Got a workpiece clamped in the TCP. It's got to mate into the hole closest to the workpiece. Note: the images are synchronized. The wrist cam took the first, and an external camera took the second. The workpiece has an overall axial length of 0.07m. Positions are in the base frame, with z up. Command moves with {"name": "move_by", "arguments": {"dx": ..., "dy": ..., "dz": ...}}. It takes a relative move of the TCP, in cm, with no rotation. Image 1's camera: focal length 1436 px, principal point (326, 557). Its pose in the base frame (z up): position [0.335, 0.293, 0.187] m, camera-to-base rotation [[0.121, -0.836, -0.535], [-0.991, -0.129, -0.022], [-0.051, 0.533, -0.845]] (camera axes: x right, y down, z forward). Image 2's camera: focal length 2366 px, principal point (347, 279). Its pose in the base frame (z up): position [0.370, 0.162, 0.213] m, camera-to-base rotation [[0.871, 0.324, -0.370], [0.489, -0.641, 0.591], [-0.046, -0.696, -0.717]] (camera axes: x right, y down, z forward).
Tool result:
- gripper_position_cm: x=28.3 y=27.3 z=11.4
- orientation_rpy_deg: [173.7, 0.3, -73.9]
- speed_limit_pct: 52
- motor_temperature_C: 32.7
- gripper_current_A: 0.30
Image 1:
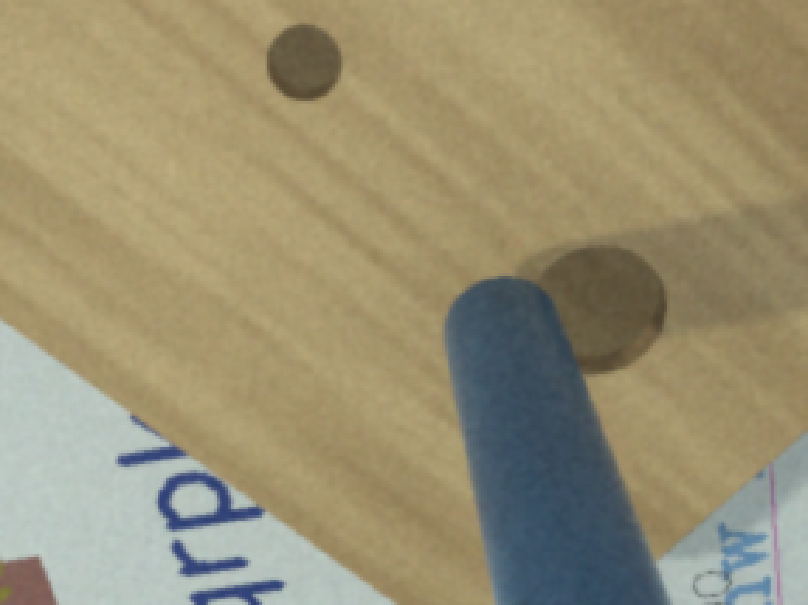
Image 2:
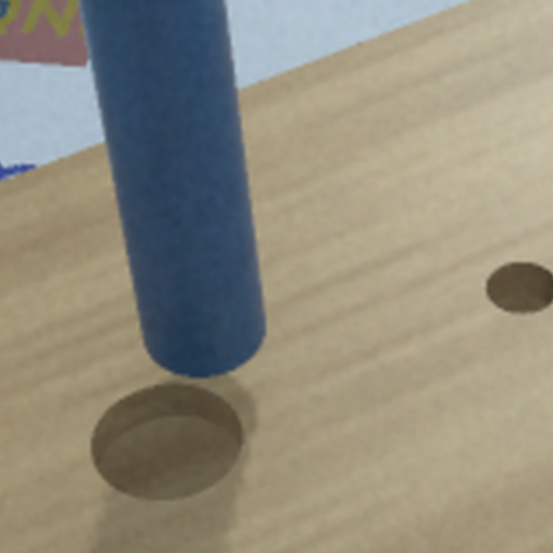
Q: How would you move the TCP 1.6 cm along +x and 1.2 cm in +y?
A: {"name": "move_by", "arguments": {"dx": 1.6, "dy": 1.2, "dz": 0.0}}
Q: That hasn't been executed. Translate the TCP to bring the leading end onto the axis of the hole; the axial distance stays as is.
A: {"name": "move_by", "arguments": {"dx": 0.1, "dy": -0.9, "dz": 0.0}}
